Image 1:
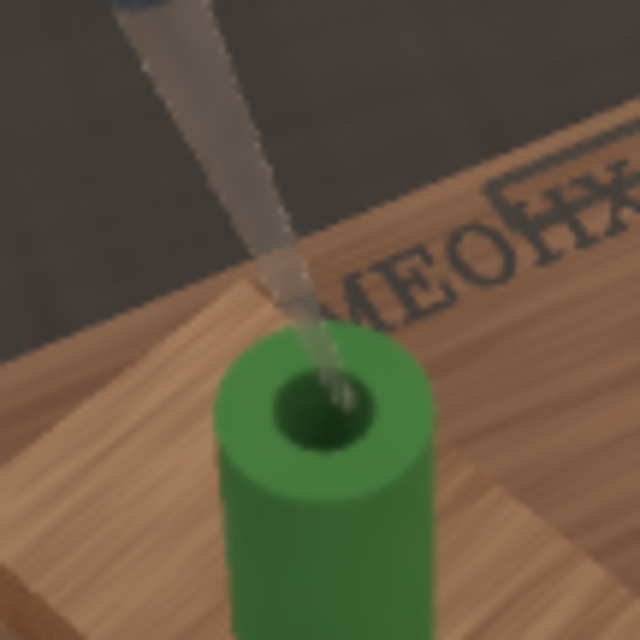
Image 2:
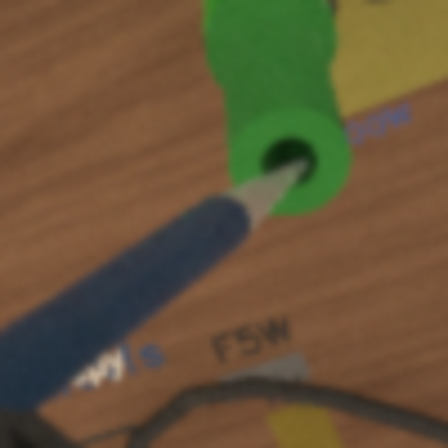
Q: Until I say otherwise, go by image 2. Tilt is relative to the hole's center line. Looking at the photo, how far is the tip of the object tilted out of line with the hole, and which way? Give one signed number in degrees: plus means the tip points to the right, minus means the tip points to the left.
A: 14°

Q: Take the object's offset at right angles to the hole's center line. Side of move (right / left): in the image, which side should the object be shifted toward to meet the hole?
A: Left

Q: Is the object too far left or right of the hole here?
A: right

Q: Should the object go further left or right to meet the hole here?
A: left

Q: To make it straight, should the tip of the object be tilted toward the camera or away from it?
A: The tip should be tilted 17° toward the camera.

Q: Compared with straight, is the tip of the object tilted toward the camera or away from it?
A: The tip is tilted 17° away from the camera.
